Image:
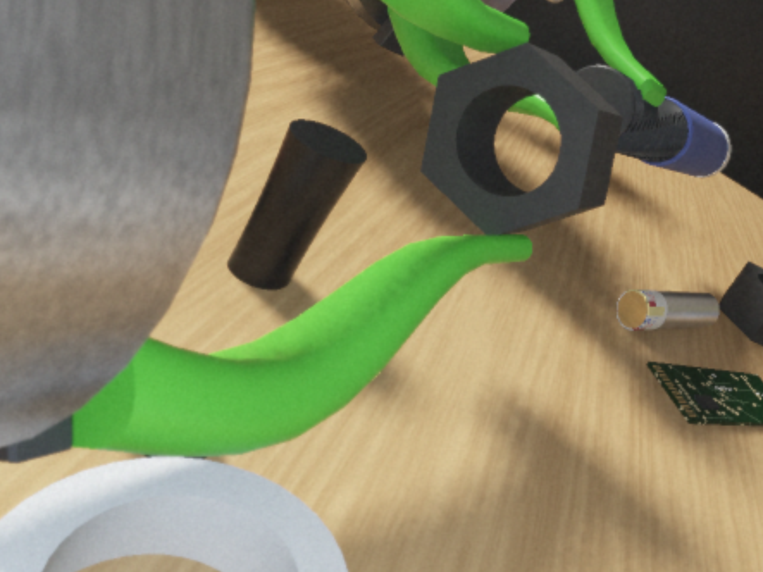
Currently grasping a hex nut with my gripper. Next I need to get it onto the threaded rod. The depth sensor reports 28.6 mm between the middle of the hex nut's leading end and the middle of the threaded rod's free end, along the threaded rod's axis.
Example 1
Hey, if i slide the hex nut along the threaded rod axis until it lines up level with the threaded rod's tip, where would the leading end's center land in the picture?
[584, 155]
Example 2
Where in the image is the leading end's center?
[541, 145]
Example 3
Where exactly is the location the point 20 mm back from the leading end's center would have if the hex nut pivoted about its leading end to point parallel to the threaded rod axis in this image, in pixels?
[502, 136]
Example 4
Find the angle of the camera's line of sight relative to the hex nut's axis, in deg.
21°
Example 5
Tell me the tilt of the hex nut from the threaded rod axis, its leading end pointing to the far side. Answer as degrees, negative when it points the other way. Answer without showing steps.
+5
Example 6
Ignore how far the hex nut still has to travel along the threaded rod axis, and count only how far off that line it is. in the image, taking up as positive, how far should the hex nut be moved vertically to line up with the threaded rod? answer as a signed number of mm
+14.6 mm
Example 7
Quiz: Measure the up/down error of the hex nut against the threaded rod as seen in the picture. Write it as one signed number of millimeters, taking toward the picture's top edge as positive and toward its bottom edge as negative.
-14.6 mm
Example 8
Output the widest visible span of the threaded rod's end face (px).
76 px
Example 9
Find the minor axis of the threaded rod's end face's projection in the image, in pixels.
70 px
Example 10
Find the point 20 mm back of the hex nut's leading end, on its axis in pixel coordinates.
[508, 141]
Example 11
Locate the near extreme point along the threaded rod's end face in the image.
[629, 115]
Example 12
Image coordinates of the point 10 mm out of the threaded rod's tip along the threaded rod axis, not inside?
[581, 99]
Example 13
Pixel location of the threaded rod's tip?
[595, 104]
